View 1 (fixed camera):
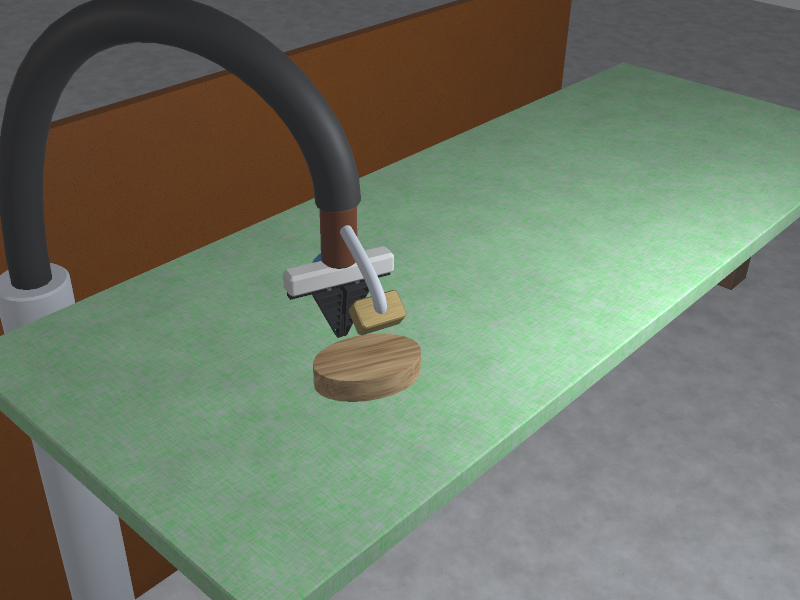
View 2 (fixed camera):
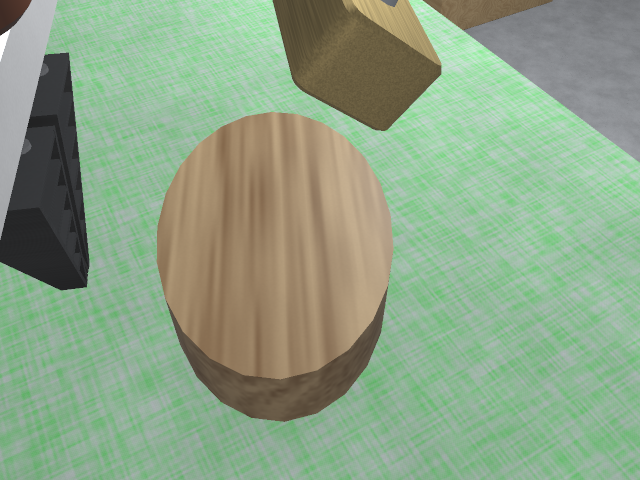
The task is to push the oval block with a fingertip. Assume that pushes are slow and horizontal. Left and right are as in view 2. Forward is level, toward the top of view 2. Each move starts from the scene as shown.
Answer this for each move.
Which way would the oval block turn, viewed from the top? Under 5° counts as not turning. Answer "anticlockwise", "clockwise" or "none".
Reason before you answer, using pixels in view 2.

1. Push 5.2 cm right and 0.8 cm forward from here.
Center of mass: [277, 246]
Path: [75, 275] to [224, 257]
The line of the push goes through the center of mass.
That leaves almost no lever to turn it.
Answer: none

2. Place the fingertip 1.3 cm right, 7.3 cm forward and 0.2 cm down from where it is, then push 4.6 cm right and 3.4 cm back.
Center of mass: [277, 246]
Path: [151, 147] to [251, 203]
Looking along the push, its line passes 1.5 cm left of the center of mass.
Pushing on the left turns it clockwise.
Answer: clockwise

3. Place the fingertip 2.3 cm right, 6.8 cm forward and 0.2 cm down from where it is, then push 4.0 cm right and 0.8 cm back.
Center of mass: [277, 246]
Path: [170, 154] to [261, 167]
Looking along the push, its line passes 4.6 cm left of the center of mass.
Pushing on the left turns it clockwise.
Answer: clockwise

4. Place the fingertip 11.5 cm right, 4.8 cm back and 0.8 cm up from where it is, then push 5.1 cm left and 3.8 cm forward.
Center of mass: [277, 246]
Path: [413, 387] to [251, 284]
Looking along the push, its line passes 2.2 cm left of the center of mass.
Pushing on the left turns it clockwise.
Answer: clockwise

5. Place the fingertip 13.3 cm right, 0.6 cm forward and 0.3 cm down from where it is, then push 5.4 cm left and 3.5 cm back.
Center of mass: [277, 246]
Path: [444, 268] to [294, 352]
Looking along the push, its line passes 3.8 cm left of the center of mass.
Pushing on the left turns it clockwise.
Answer: clockwise

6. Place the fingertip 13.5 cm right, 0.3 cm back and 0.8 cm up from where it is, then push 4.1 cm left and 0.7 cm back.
Center of mass: [277, 246]
Path: [456, 269] to [339, 284]
Looking along the push, its line passes 2.4 cm left of the center of mass.
Pushing on the left turns it clockwise.
Answer: clockwise
